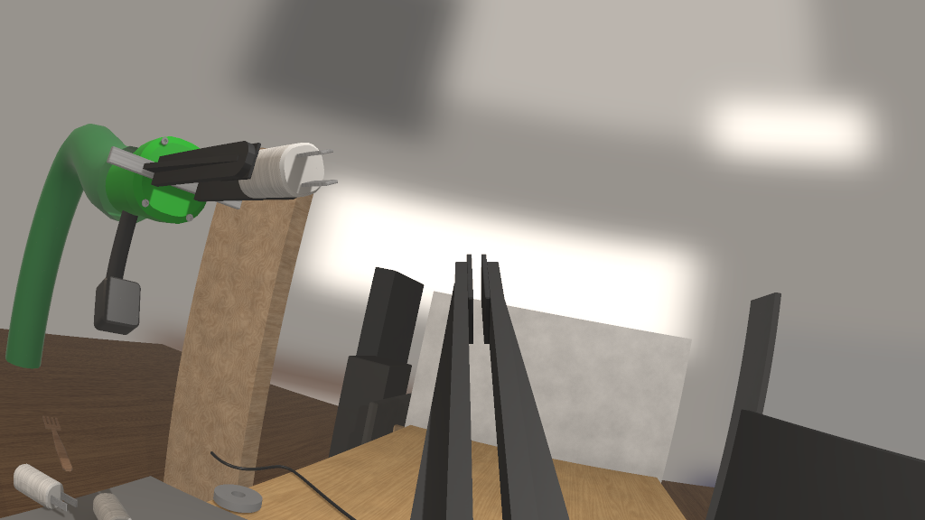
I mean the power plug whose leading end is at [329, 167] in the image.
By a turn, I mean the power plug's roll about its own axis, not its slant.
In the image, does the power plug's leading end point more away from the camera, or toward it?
Toward

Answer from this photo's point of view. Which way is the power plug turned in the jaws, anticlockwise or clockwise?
Anticlockwise
